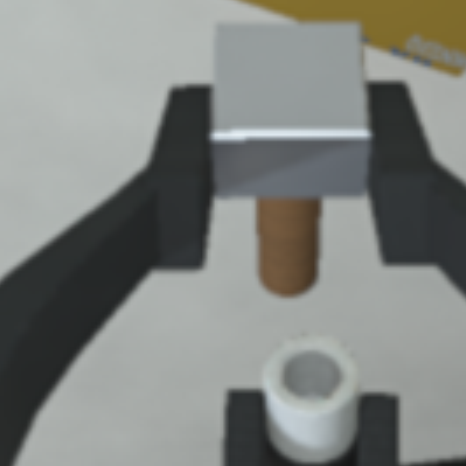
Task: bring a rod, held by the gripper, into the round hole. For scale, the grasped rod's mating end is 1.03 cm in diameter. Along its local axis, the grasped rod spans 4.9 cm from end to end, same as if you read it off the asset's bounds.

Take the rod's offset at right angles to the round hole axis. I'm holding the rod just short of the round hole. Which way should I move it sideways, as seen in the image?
Right.
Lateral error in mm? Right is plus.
-4 mm
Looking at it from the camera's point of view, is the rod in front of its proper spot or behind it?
behind
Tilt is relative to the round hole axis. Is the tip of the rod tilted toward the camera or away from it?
away
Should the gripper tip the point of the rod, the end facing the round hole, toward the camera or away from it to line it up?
Toward the camera
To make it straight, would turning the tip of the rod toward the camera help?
Yes
